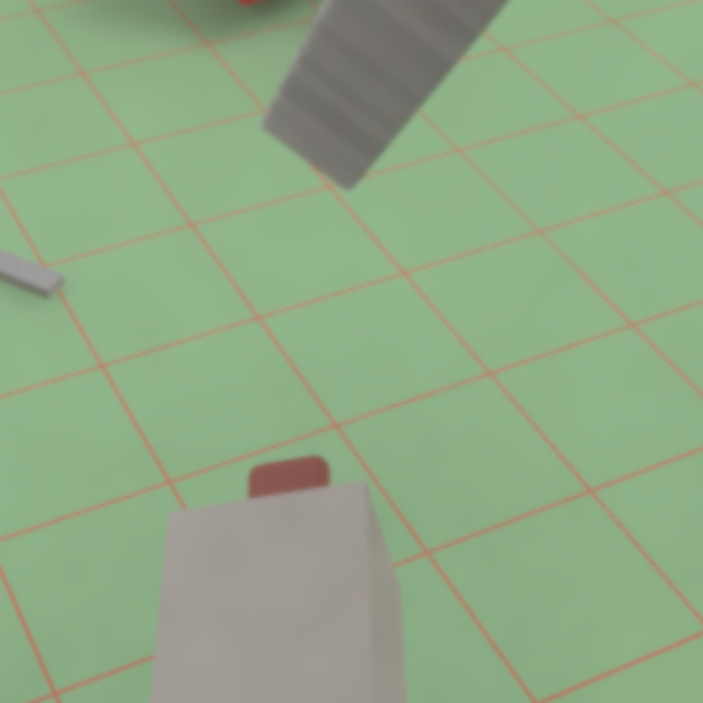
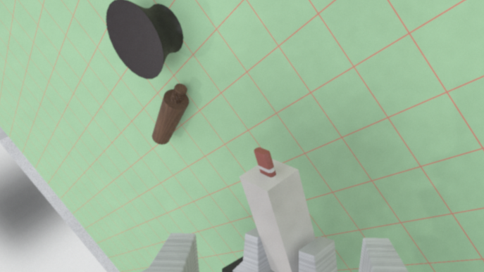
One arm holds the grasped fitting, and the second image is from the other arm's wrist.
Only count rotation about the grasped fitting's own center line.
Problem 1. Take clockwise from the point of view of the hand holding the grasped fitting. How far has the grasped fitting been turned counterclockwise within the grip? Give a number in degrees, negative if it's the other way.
15.2
